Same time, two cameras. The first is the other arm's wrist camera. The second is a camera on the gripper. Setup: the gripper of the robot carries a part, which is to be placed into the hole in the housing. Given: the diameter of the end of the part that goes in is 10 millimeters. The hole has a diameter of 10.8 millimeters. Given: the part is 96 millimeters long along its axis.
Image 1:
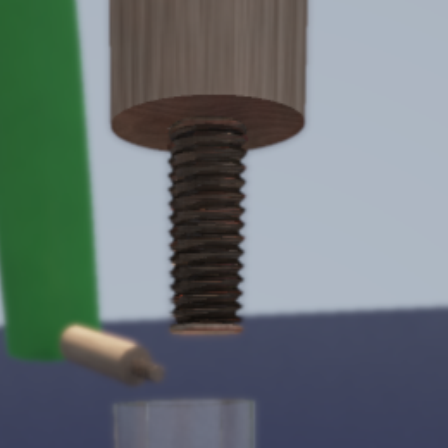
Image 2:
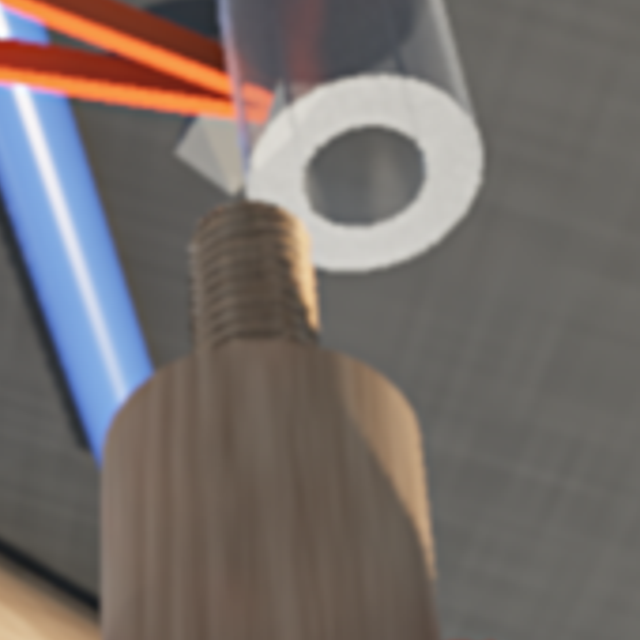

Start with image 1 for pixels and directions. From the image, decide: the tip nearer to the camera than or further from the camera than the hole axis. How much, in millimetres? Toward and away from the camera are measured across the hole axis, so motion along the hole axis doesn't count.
10 mm nearer
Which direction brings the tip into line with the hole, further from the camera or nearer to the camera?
Further
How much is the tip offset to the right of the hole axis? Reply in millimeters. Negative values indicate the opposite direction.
3
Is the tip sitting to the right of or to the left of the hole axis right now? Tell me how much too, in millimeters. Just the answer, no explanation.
3 mm right
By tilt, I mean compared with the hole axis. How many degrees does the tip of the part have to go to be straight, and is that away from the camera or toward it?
4°, toward the camera
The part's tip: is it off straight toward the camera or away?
Away, by 4°.
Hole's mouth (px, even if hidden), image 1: (183, 403)
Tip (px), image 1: (206, 333)
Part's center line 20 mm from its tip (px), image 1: (207, 161)
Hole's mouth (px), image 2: (364, 177)
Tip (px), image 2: (249, 245)
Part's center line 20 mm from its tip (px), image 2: (258, 422)
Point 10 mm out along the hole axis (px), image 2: (381, 257)
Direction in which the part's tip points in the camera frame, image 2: [-0.03, -0.82, 0.58]
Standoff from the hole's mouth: 8 mm
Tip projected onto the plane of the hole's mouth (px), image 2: (239, 180)
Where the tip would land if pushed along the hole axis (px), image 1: (207, 398)
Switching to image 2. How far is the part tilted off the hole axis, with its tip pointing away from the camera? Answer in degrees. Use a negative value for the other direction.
1
